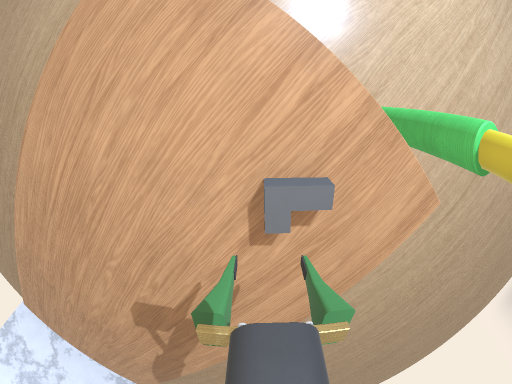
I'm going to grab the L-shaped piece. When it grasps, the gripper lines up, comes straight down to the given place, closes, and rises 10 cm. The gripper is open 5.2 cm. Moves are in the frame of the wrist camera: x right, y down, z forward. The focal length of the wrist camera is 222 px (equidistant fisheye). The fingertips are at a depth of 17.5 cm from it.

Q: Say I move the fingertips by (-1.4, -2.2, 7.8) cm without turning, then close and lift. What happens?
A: A finger hits the L-shaped piece on the way in.

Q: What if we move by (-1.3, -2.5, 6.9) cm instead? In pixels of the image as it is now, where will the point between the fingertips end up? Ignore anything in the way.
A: (253, 219)

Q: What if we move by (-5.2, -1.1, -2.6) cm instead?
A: (197, 255)
